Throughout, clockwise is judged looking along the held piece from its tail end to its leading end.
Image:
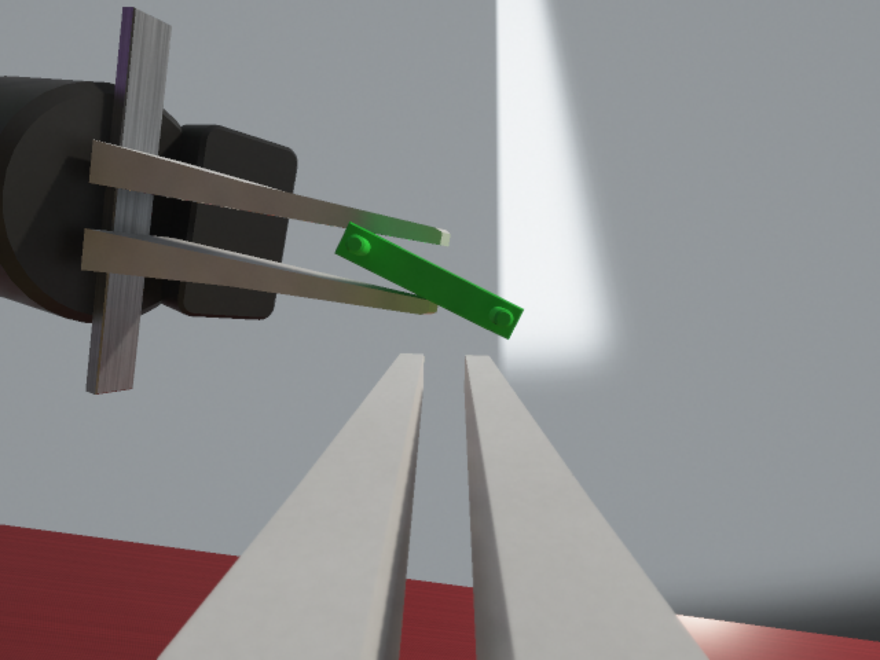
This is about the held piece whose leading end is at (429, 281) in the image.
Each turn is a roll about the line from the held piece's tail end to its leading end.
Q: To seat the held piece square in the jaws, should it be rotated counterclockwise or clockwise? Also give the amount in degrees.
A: clockwise, 17°
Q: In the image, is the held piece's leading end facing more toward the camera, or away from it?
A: toward
